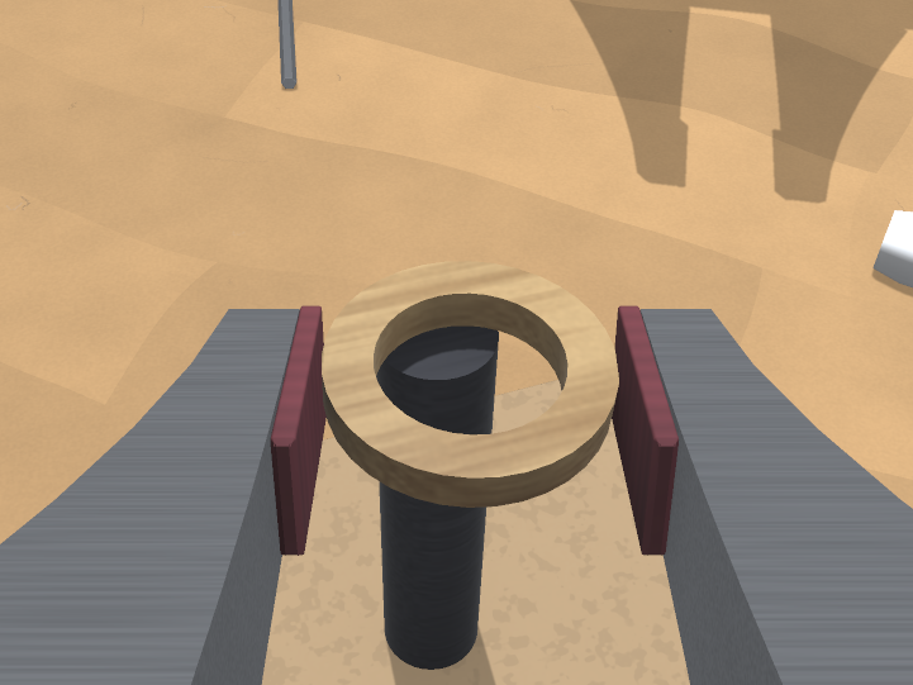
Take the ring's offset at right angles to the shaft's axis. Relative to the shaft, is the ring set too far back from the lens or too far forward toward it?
Too far forward toward the lens, 9 mm.

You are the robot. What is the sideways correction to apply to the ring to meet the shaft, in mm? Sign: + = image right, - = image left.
-3 mm
